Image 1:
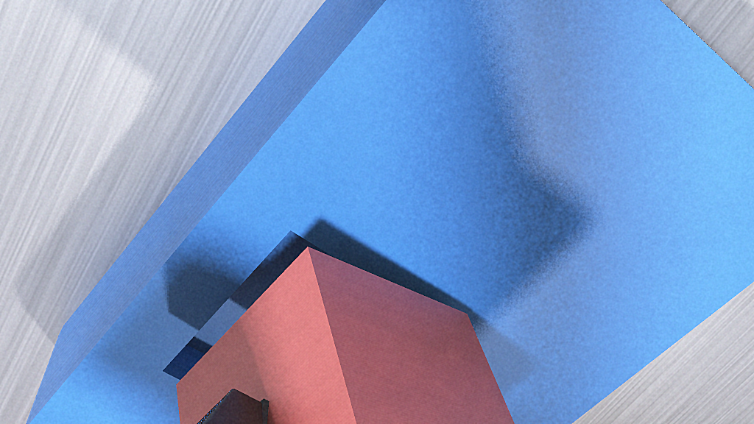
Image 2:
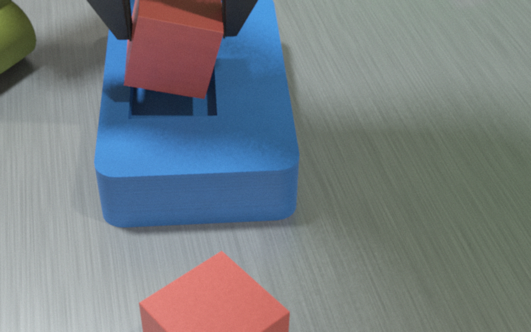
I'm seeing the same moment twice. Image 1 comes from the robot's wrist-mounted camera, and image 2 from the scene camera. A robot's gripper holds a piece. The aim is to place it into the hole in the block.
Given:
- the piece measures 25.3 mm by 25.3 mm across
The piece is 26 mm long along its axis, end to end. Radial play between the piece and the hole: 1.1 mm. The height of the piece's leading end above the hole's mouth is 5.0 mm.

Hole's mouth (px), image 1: [312, 354]
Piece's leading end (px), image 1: [324, 347]
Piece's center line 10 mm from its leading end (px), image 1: [343, 417]
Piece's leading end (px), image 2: [165, 68]
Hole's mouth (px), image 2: [173, 90]
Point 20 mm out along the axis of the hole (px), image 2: [169, 37]
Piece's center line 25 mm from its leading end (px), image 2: [180, 2]
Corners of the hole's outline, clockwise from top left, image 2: [131, 67], [214, 64], [217, 115], [128, 118]
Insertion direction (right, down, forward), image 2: [-0.02, 0.74, 0.67]
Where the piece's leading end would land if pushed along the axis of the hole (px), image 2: [166, 80]
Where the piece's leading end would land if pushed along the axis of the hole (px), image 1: [324, 320]

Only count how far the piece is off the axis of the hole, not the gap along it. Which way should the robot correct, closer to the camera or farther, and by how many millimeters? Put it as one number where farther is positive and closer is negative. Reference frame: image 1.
+5.6 mm

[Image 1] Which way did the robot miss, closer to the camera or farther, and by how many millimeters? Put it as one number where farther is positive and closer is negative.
-5.6 mm

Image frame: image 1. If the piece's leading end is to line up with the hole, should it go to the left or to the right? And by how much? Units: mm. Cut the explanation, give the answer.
Left, 1.5 mm

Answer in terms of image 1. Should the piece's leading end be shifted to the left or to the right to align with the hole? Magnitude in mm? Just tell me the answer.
Left, 1.5 mm

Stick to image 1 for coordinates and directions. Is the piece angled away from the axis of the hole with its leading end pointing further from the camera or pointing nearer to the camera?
Nearer

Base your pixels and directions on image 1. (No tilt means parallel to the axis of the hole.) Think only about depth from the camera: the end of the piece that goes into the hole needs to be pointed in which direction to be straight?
Away from the camera

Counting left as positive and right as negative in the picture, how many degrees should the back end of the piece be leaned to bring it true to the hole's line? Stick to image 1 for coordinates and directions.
11°

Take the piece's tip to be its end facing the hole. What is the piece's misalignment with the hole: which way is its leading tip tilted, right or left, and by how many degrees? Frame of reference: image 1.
Left, 11 degrees

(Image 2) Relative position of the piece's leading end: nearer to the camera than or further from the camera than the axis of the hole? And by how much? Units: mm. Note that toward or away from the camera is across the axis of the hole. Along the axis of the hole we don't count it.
Further, 5.5 mm

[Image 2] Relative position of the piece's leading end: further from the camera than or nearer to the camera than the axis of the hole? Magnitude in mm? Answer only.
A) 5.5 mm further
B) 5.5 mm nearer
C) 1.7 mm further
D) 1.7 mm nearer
A

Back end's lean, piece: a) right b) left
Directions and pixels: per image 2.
a

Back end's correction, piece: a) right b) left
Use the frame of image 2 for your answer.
b
